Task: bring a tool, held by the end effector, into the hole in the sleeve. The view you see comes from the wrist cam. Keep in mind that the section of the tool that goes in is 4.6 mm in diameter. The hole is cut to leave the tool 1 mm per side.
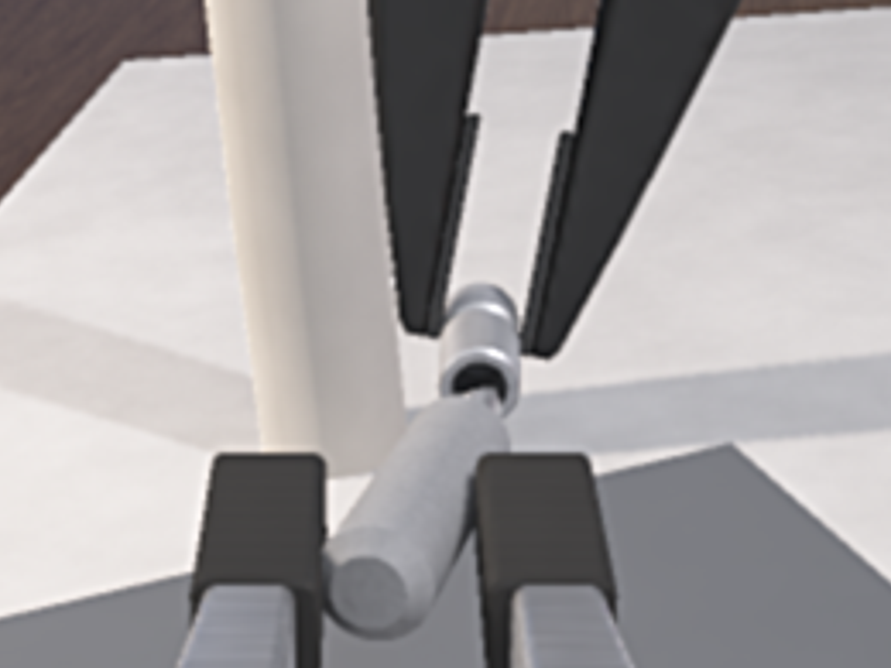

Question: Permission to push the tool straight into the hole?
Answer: Not yet. Tilt the tool's rear end 10° right and 6° away from the camera, pivoting on its tip. Shift the tool 1.5 mm left and 1.4 mm away from the camera. Then guide it straight in.
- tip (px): (492, 391)
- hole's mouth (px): (479, 388)
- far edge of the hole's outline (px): (479, 415)
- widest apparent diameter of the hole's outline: 58 px
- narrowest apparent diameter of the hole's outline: 53 px
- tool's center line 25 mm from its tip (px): (448, 463)
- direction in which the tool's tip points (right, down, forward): [0.23, -0.35, 0.91]
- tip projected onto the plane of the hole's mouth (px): (492, 376)
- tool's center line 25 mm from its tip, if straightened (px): (493, 487)
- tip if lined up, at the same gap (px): (479, 403)
